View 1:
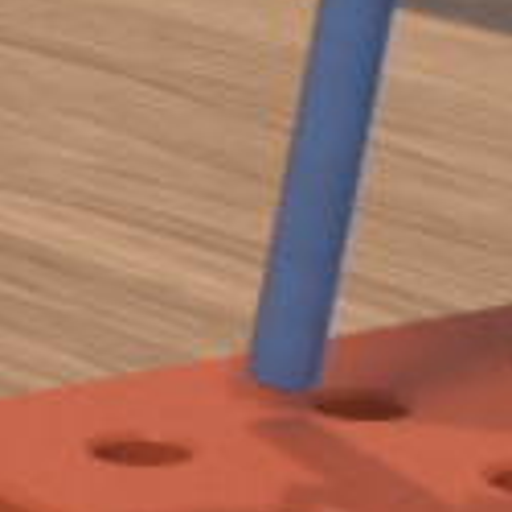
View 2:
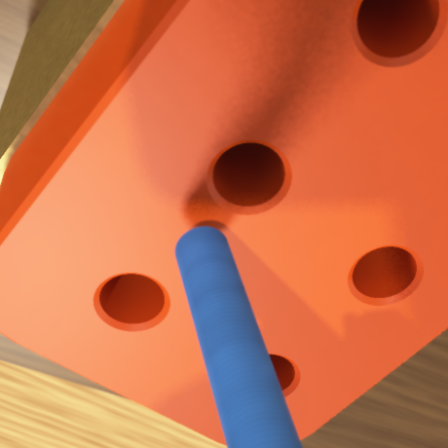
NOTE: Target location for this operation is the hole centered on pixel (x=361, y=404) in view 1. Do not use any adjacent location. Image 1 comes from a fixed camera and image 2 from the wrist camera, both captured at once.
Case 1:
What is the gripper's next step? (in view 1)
Tilt the grasped round peg's back end 8.6° left, pivoting on its tip. Move the grasped round peg 7 mm right and 6 mm away from the camera. Then guide it straight in.
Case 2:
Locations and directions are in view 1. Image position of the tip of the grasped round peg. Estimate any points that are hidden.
x=279, y=381
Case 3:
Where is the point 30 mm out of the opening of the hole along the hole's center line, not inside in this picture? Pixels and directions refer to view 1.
x=377, y=59
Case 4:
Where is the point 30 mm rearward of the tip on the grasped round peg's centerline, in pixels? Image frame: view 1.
x=349, y=38
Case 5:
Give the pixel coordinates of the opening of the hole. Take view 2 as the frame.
x=249, y=178
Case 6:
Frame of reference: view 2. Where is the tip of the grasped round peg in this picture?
x=200, y=246
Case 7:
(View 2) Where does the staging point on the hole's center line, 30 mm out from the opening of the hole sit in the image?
x=275, y=360
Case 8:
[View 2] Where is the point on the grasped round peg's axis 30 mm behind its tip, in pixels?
x=261, y=438
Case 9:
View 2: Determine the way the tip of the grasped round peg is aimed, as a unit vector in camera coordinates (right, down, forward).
[-0.22, -0.65, 0.72]
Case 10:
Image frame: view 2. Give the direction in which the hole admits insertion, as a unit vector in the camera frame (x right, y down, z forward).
[-0.07, -0.67, 0.74]
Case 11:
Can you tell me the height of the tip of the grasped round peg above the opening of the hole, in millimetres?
3 mm
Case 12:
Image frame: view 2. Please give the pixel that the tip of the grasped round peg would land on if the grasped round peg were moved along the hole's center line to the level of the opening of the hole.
x=200, y=230
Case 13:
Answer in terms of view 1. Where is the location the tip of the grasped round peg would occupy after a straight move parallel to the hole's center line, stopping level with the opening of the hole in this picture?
x=278, y=420
